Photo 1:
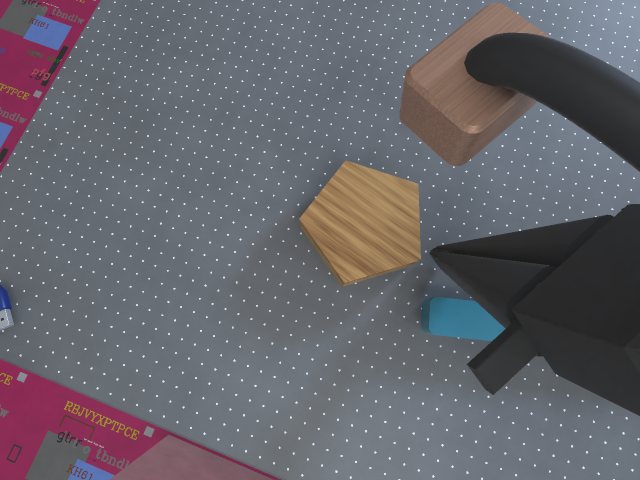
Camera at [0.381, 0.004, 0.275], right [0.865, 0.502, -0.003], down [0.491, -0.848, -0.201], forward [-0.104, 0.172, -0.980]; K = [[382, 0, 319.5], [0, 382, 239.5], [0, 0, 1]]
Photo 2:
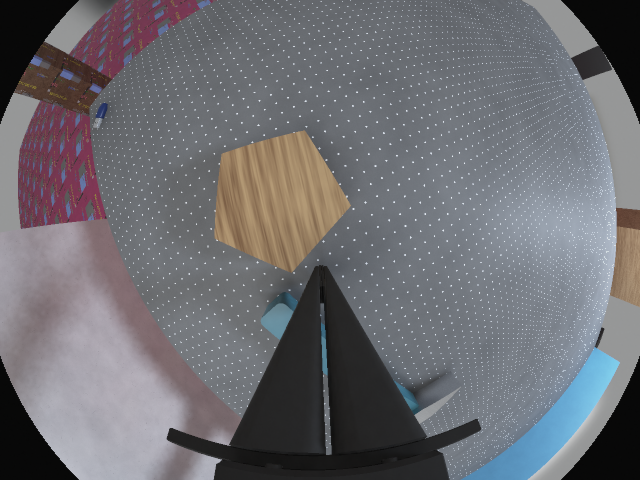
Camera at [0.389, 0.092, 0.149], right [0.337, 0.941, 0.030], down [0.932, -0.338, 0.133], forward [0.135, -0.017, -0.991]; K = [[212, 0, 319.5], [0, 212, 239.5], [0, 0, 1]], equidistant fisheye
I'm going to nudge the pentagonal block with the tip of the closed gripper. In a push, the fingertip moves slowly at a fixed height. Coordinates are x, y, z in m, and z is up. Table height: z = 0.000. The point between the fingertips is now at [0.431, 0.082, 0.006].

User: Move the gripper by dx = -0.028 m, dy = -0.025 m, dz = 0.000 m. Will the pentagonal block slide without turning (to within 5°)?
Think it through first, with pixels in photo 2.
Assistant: The push goes from [320, 273] to [272, 247].
In photo 2, it goes mostly left.
The center of mass is at [277, 200].
The push's line passes below the center of mass.
Pushing left, below the center of mass, turns it clockwise.
Answer: No

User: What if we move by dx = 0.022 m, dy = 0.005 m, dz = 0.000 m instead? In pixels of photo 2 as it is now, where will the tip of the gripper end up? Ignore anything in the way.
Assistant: [337, 297]

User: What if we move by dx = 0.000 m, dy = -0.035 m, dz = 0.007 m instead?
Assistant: [273, 292]

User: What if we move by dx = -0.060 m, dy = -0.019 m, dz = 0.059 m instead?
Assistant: [233, 194]

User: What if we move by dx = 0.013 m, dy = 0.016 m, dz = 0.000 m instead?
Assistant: [348, 282]
